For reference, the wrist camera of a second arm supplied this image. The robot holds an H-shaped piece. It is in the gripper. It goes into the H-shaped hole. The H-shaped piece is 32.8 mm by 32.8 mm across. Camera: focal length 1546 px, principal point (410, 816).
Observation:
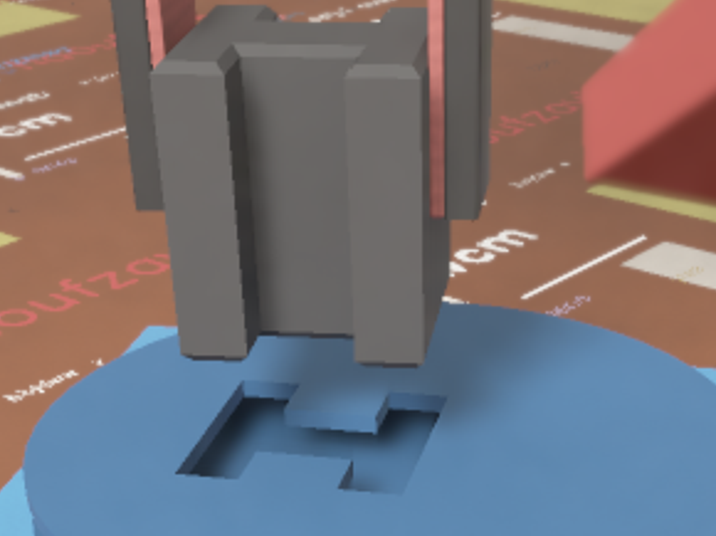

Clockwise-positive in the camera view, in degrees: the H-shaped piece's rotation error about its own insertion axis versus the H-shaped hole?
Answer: -4.8°
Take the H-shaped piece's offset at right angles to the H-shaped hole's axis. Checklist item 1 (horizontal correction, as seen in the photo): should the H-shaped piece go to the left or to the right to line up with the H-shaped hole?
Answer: Left
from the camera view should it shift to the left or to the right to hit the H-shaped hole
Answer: to the left
